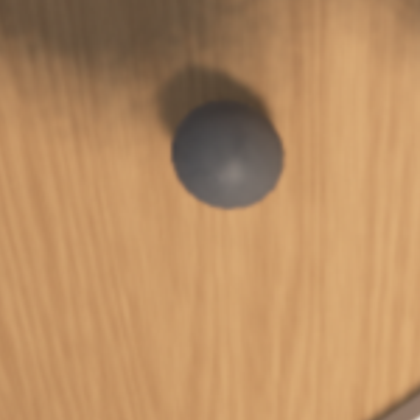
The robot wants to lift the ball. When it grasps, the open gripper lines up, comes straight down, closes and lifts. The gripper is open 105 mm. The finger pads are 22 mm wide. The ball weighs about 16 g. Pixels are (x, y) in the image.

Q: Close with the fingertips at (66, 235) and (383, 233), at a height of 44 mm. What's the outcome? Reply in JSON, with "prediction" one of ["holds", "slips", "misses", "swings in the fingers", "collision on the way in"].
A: {"prediction": "misses"}
